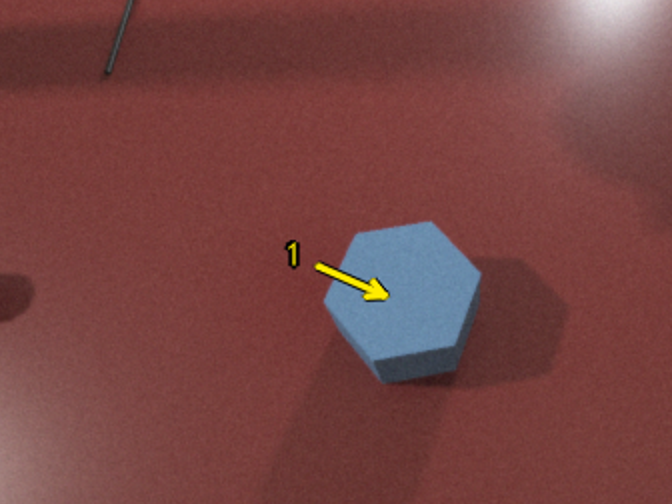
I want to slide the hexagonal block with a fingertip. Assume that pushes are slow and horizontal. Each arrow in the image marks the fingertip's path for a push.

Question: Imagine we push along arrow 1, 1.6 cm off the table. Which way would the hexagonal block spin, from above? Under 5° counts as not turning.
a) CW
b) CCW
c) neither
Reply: c
